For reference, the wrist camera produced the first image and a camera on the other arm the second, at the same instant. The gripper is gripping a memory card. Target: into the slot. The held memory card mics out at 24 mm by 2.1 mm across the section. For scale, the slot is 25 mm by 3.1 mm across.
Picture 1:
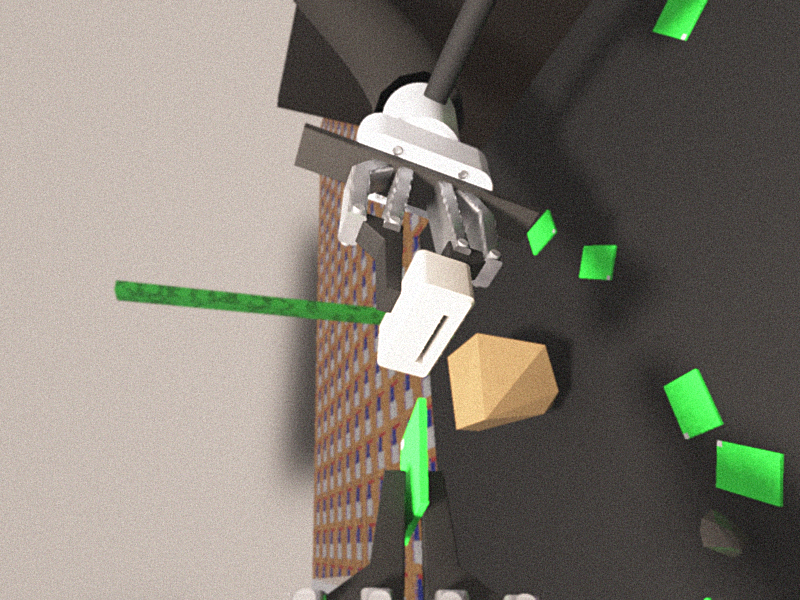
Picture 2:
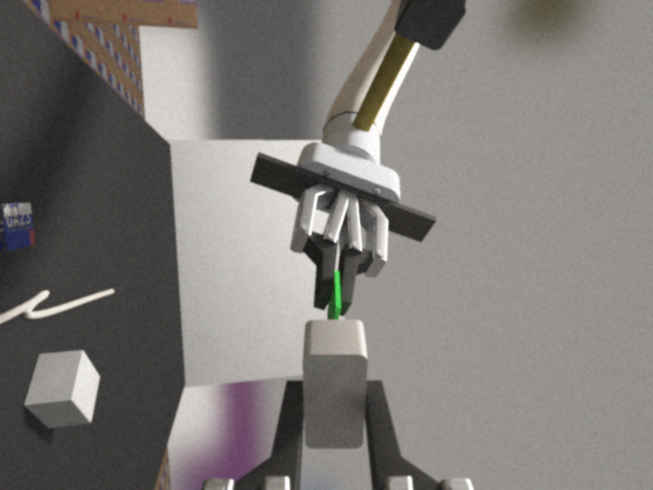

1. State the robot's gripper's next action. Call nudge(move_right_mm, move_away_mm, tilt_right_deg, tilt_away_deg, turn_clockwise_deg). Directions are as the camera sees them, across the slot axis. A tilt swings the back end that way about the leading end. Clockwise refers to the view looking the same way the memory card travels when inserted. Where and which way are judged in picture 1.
nudge(6.9, -4.0, 0, 0, 9)
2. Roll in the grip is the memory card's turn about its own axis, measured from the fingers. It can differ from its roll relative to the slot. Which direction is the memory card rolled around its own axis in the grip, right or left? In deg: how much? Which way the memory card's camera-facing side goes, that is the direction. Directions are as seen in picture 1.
11.8 degrees right
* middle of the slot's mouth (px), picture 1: (433, 341)
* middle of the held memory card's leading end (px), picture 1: (413, 421)
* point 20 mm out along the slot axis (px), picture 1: (434, 387)
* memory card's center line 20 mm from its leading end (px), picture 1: (413, 482)
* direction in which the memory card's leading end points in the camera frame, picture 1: [0.02, -0.66, 0.75]
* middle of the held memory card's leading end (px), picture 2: (334, 330)
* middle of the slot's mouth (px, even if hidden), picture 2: (322, 366)
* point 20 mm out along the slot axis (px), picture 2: (323, 332)
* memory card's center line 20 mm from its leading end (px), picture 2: (333, 304)
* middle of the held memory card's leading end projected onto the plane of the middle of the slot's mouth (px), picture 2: (335, 379)
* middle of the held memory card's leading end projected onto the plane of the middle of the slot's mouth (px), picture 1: (413, 349)
